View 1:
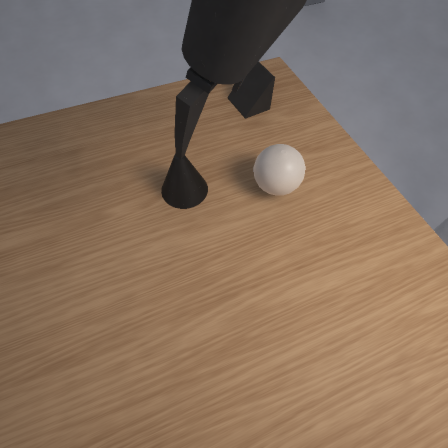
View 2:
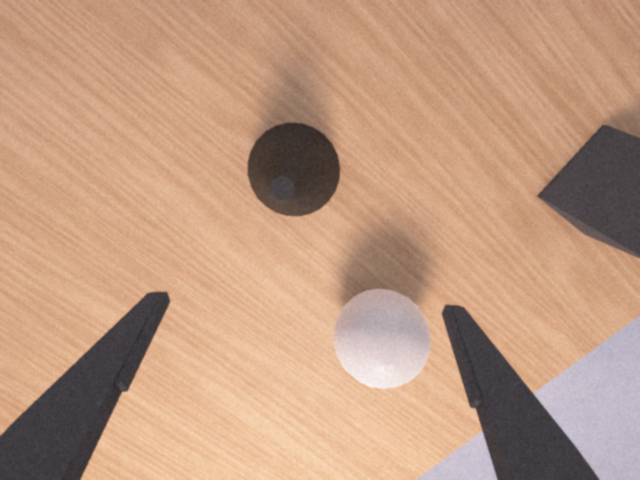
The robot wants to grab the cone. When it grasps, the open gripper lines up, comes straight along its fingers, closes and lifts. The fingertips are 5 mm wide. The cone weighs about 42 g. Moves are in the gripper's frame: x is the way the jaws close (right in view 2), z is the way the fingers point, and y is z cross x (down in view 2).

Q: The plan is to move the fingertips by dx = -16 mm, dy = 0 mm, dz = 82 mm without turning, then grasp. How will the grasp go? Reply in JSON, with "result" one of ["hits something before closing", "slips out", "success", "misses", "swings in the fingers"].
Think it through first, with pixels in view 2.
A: Open fingertips: (196, 173) and (370, 181)
Their height above the table: 21 mm
Way in: clear.
The fingers overlap it by 27 mm from their tips.
Width at the pads: 34 mm
Once gripped, the pads press on it about 25° from head-on.
Weight: about 42 g
Center of mass: (290, 175)
The pads can hold that.
Answer: {"result": "success"}
